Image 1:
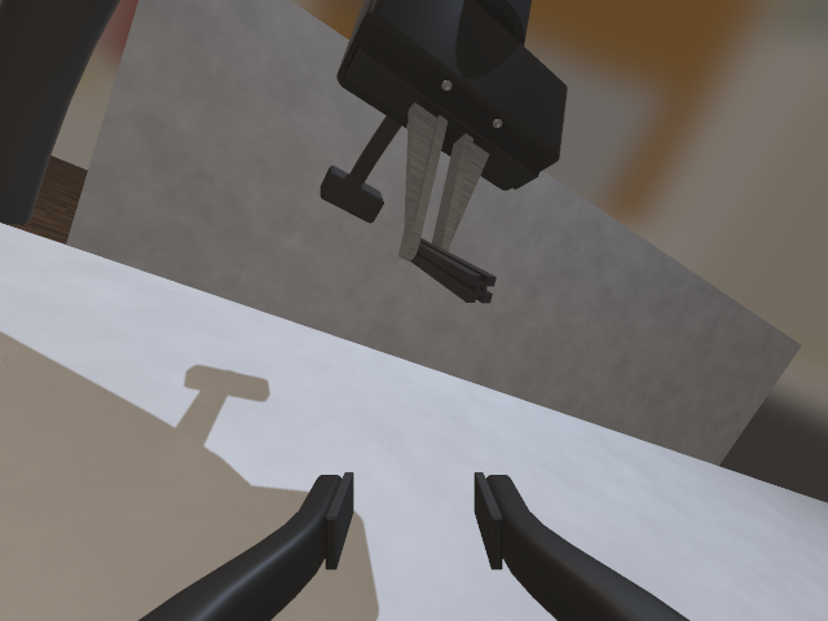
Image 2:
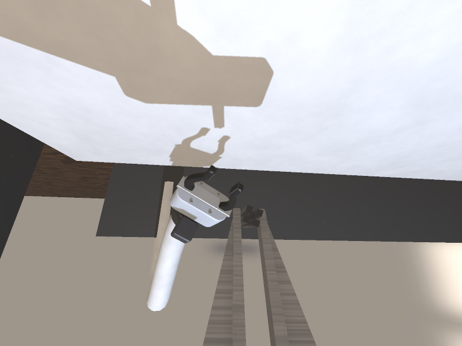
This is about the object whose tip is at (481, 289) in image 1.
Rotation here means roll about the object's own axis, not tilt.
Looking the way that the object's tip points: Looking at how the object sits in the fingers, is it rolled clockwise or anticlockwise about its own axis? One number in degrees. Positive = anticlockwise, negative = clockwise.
-19

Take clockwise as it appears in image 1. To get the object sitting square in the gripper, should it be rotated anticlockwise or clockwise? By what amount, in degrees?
19 degrees clockwise

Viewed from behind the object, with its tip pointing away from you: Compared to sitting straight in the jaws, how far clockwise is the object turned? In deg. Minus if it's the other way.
19
